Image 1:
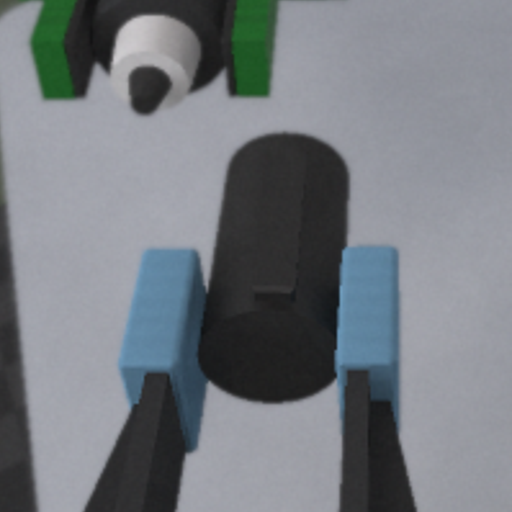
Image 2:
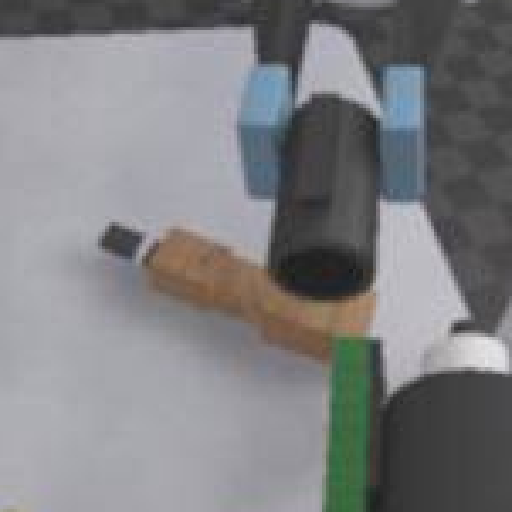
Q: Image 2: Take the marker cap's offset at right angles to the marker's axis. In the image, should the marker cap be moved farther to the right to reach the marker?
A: Yes
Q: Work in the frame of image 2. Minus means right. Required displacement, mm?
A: -20.5 mm
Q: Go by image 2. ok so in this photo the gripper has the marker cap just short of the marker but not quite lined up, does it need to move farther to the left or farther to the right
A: farther to the right
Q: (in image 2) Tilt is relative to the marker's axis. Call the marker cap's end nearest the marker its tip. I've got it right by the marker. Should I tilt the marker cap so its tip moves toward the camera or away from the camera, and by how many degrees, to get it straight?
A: Tip toward the camera, 2°
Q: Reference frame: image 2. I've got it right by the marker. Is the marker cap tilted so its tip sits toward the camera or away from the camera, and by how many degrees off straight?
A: Tip away from the camera, 2°
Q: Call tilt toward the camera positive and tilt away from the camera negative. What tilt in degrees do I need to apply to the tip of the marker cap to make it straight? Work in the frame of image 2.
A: +2°
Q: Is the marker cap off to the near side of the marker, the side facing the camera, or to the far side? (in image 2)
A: far
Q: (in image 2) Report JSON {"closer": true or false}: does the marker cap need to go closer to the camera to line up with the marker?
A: {"closer": true}
